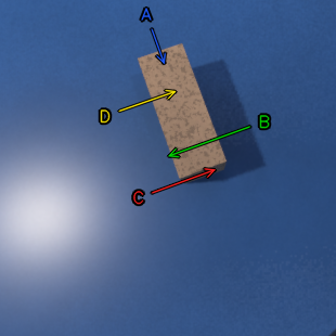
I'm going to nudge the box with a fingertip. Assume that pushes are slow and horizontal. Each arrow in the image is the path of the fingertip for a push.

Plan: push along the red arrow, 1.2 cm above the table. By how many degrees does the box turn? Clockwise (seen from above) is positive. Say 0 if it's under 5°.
-31
